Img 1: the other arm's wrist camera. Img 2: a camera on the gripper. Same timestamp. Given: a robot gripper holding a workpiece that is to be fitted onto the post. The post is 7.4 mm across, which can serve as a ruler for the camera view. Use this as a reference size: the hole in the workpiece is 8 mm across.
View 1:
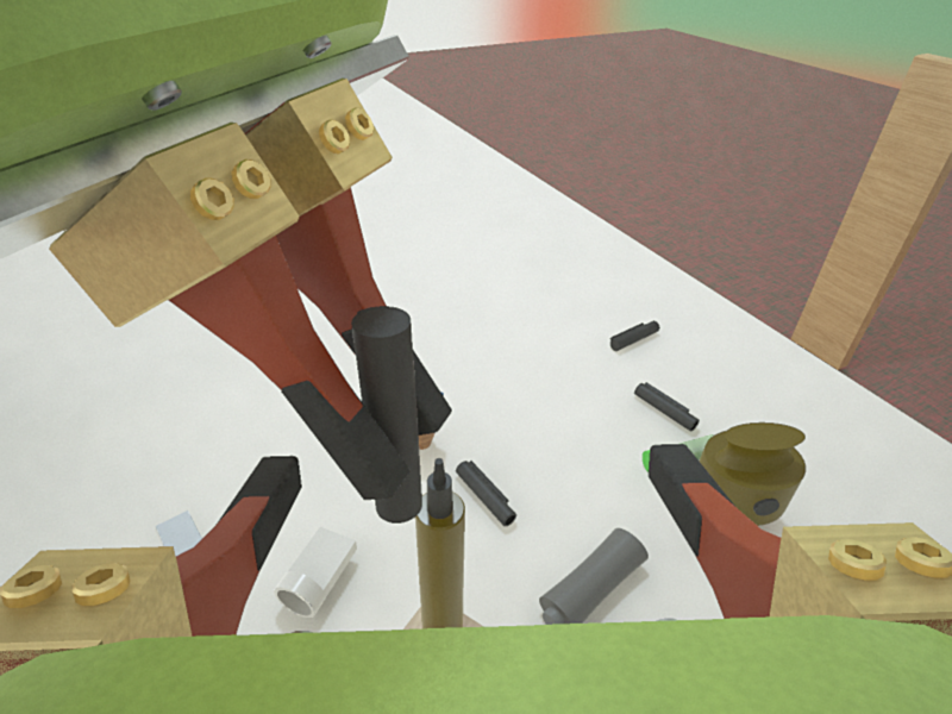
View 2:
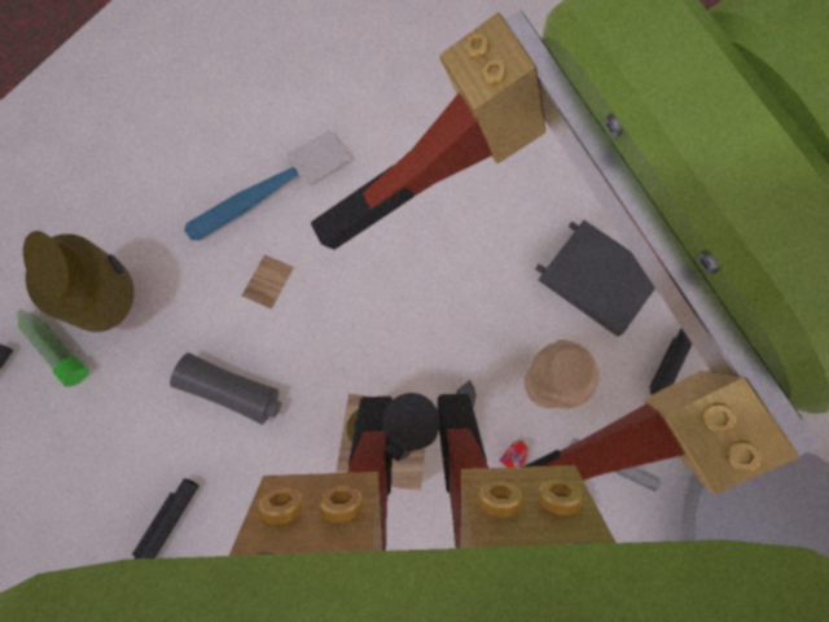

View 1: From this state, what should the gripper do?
Tilt the workpiece's tail end 3.2° closer to the camera, pivoting on its leading end. Move the workpiece 10 mm right and 13 mm farther from the camera. Then slide it straight on.
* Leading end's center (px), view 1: [399, 505]
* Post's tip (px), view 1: [439, 461]
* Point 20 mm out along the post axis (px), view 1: [437, 403]
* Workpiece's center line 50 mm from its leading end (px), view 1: [382, 327]
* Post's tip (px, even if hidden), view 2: [362, 423]
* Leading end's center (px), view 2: [419, 428]
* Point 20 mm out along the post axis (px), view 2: [354, 417]
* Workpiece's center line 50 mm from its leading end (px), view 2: [411, 421]
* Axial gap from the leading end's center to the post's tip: 0 mm
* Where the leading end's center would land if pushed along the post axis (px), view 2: [419, 428]
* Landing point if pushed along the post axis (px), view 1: [399, 506]
